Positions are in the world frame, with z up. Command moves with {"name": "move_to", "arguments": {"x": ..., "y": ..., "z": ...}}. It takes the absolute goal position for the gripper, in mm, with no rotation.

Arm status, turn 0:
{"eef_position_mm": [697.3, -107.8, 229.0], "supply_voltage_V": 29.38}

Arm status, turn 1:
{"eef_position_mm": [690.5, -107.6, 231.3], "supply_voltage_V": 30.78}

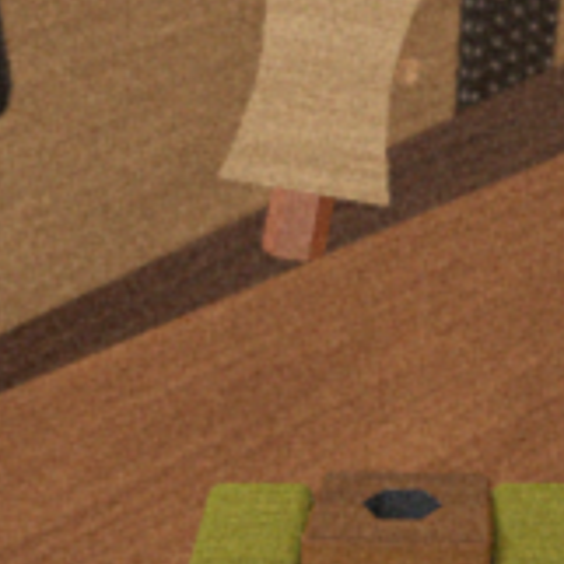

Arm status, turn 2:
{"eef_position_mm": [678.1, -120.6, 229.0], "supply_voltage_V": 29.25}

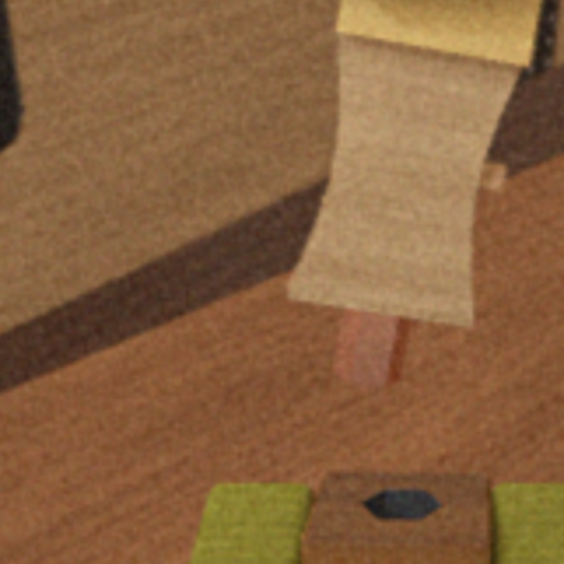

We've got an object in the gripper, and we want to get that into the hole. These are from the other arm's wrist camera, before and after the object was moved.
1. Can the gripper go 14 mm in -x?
{"name": "move_to", "arguments": {"x": 664.1, "y": -120.6, "z": 229.0}}
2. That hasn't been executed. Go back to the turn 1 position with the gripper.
{"name": "move_to", "arguments": {"x": 690.5, "y": -107.6, "z": 231.3}}
